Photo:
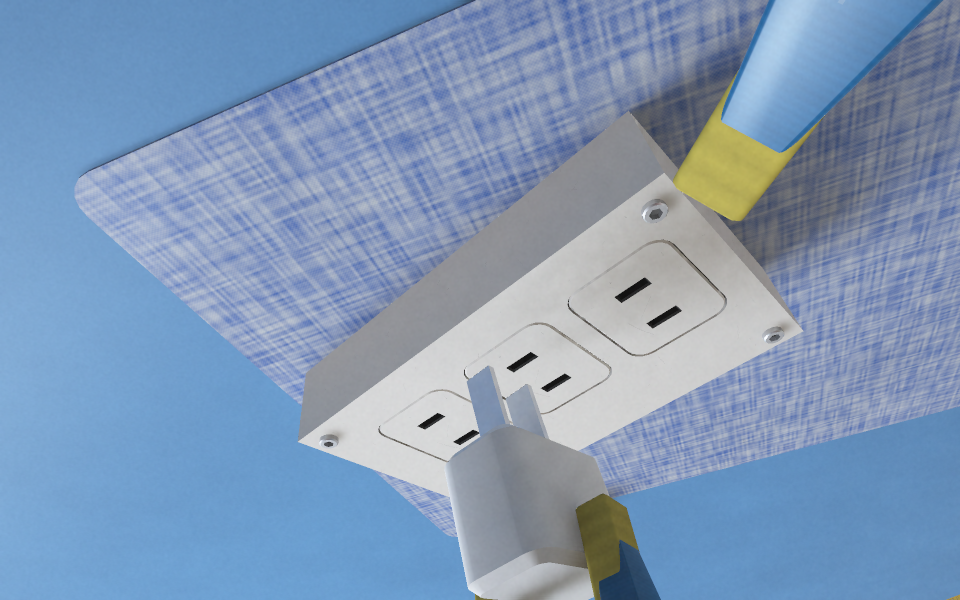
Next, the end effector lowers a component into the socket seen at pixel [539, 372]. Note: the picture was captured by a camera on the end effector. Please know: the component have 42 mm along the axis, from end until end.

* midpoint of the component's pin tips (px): (499, 382)
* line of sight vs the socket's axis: 54 degrees

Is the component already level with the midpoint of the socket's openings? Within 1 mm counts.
no
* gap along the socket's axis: 9 mm

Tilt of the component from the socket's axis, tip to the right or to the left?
left

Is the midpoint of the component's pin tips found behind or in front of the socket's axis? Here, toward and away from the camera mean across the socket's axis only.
in front

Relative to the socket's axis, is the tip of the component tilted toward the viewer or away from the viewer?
toward

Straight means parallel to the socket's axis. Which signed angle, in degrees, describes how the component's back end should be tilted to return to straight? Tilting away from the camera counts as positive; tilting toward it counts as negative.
-3°

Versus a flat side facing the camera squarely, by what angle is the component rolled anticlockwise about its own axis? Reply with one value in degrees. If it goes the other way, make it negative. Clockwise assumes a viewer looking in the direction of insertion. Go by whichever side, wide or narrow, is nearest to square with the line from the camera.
32
